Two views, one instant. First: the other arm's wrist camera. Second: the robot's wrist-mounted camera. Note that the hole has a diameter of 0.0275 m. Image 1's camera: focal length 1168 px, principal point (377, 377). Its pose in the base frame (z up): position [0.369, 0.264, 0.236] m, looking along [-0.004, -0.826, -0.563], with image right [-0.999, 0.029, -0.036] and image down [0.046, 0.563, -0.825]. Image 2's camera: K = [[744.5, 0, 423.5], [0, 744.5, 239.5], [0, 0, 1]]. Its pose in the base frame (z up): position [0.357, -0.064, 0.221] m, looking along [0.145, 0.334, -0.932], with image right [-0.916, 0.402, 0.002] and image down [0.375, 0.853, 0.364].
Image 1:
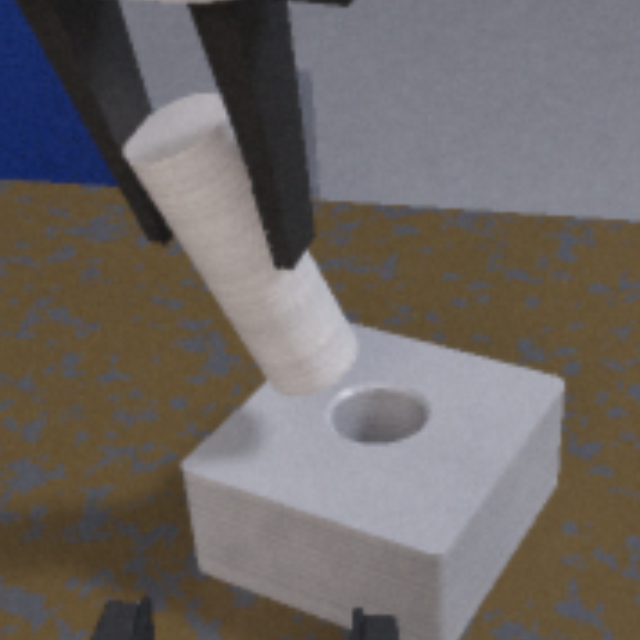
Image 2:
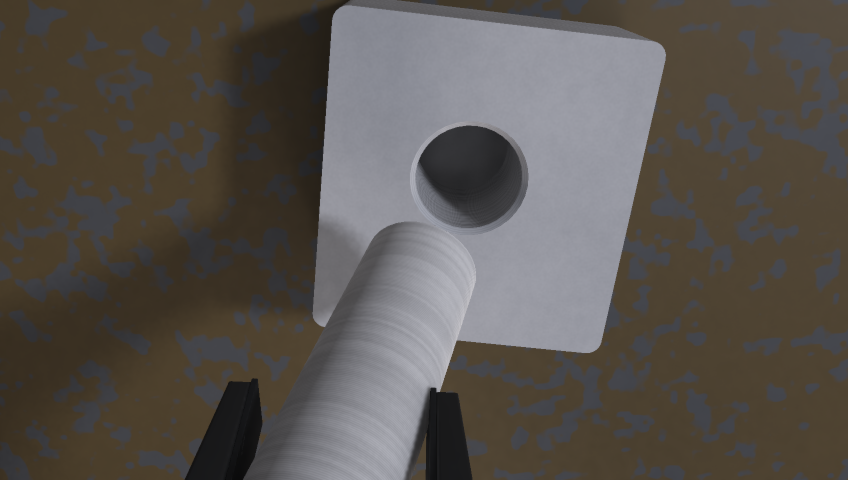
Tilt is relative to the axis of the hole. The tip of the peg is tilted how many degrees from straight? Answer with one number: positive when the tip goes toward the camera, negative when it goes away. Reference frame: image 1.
-7.6°

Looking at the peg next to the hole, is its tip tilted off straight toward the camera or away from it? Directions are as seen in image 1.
Its tip is tilted off away from the camera.

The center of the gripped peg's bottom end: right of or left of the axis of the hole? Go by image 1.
Left

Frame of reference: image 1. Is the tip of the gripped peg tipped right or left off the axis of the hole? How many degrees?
20.3 degrees right

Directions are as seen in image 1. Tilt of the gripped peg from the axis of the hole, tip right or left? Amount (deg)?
20.3 degrees right

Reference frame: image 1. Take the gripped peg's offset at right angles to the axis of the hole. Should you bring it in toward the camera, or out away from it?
Out away from it

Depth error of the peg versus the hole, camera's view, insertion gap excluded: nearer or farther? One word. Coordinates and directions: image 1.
nearer

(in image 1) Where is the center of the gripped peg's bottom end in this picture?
(313, 360)

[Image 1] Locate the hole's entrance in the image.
(378, 412)

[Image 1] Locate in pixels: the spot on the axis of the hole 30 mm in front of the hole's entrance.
(374, 323)

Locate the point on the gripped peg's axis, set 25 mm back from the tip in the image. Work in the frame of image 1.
(273, 294)

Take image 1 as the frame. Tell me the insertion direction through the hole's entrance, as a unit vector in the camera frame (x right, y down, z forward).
[0.04, 0.83, 0.56]

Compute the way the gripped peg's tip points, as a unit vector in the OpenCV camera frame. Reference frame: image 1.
[0.37, 0.68, 0.64]

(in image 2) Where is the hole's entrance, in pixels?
(469, 179)

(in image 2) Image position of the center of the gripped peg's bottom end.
(420, 268)

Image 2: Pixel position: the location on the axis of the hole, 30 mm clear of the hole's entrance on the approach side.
(477, 219)

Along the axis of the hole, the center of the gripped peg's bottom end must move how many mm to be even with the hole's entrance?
23.9 mm

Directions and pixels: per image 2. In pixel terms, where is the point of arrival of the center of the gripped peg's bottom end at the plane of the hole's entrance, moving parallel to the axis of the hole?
(421, 231)

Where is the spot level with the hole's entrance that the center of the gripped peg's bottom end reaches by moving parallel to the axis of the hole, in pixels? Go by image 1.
(318, 431)
